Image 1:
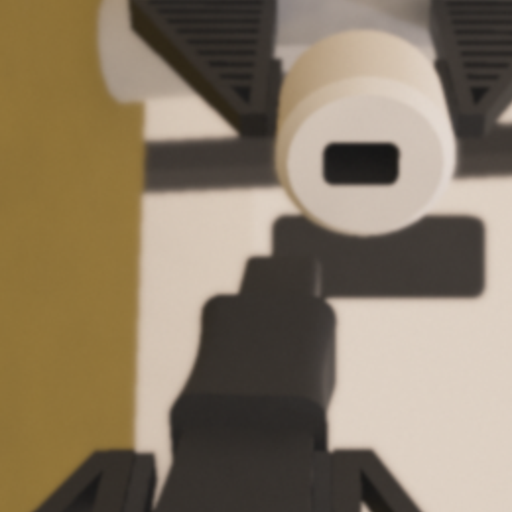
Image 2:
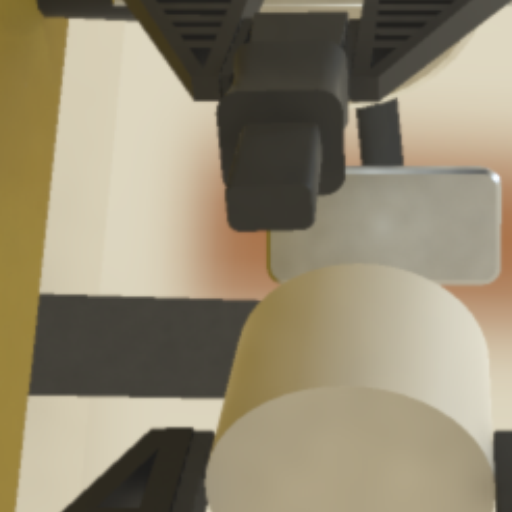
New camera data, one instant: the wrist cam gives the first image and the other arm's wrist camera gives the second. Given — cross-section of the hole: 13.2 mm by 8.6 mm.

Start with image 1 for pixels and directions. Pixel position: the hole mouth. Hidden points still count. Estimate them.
[361, 164]
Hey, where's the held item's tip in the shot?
[283, 274]
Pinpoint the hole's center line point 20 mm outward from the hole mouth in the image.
[365, 225]
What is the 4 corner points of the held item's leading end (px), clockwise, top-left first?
[247, 254], [318, 256], [318, 295], [248, 292]
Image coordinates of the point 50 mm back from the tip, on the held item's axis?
[243, 485]
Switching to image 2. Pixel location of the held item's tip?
[269, 208]
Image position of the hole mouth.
[358, 354]
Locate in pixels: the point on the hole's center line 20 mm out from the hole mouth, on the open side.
[368, 263]
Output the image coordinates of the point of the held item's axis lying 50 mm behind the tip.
[294, 79]
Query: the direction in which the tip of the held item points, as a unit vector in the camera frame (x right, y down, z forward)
[0.06, 0.42, -0.91]
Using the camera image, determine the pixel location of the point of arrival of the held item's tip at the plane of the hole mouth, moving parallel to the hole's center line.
[249, 288]
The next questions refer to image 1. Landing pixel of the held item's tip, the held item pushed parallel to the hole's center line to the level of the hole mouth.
[286, 216]
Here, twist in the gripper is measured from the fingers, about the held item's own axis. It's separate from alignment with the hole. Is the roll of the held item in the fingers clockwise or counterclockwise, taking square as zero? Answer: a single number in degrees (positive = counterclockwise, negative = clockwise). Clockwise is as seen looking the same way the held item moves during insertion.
-0.2
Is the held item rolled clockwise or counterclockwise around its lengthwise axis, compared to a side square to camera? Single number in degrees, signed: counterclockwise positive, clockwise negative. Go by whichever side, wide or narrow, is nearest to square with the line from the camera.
10.0
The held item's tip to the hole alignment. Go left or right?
Right
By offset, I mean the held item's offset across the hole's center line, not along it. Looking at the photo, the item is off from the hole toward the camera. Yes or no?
No
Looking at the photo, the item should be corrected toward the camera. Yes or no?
Yes
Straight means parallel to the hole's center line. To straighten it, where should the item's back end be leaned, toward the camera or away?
It should be leaned away from the camera.
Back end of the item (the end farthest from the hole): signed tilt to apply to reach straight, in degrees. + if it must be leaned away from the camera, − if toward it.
5.3°
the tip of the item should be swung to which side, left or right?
left
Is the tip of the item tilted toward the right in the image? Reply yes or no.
yes
